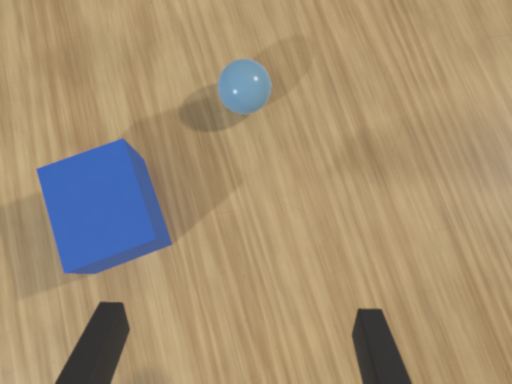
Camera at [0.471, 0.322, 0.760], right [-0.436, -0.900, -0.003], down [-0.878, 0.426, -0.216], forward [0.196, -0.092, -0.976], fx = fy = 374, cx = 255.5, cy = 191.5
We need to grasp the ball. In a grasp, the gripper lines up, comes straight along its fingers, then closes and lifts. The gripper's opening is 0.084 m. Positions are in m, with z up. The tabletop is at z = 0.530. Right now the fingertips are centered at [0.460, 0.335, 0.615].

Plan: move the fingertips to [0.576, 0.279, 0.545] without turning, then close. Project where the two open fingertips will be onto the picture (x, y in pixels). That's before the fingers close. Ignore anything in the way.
[179, 88] and [312, 91]

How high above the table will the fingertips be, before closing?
0.015 m

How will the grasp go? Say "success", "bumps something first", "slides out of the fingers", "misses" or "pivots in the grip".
success

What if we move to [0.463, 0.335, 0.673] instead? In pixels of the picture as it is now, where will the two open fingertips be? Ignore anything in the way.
[33, 329] and [412, 339]

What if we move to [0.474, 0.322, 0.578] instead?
[166, 268] and [342, 273]

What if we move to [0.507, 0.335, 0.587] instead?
[110, 214] and [289, 218]

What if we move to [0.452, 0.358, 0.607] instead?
[84, 359] and [304, 365]

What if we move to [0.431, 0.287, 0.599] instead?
[274, 323] and [480, 329]

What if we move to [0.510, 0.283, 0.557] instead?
[214, 178] and [364, 181]

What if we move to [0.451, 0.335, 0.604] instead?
[144, 333] and [357, 339]
